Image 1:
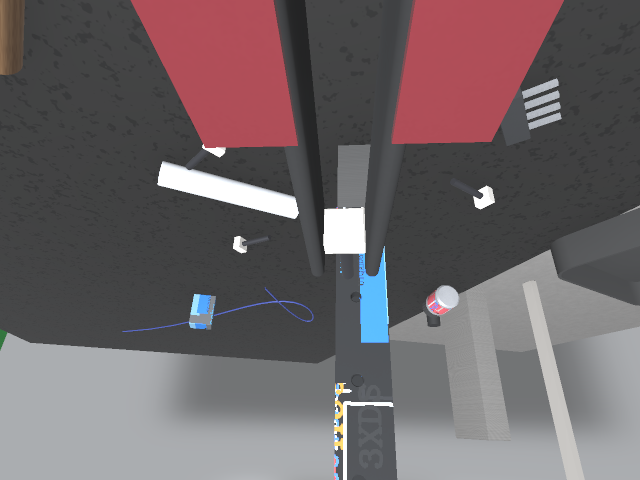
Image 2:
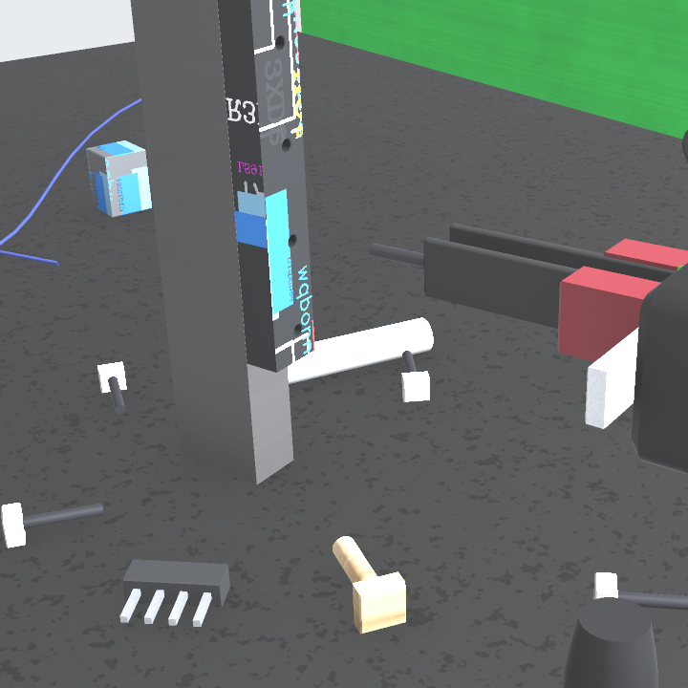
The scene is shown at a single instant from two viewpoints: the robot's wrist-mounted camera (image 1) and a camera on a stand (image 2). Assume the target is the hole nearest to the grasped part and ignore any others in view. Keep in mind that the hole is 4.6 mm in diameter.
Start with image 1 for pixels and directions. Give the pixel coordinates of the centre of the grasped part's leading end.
(347, 273)
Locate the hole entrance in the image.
(356, 296)
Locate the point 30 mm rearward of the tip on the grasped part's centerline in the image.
(345, 234)
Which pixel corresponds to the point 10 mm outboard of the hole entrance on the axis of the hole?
(356, 288)
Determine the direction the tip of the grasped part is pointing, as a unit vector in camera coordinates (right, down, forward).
[0.09, 0.44, 0.89]
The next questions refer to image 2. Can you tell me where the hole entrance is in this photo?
(292, 241)
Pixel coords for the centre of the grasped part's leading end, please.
(372, 249)
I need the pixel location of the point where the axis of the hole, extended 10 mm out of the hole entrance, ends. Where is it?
(315, 246)
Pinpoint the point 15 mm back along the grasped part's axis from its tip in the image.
(409, 257)
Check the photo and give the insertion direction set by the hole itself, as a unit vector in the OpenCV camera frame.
[-0.80, -0.22, 0.56]
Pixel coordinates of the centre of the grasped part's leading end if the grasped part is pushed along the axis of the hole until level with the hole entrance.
(298, 232)
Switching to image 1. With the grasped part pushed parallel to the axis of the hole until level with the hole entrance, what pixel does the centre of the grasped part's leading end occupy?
(348, 301)
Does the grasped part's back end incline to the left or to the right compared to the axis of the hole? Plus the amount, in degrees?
Left, 1.2 degrees
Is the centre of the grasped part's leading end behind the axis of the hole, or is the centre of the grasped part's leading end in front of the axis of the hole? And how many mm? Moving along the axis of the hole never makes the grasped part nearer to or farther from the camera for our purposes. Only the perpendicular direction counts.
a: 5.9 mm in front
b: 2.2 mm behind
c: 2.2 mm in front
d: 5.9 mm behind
c
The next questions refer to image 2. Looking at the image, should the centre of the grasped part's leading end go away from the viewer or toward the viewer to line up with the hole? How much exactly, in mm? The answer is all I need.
Toward, 2.2 mm
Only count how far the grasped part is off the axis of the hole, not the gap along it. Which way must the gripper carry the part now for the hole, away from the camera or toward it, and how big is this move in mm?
Toward the camera, 2.2 mm.
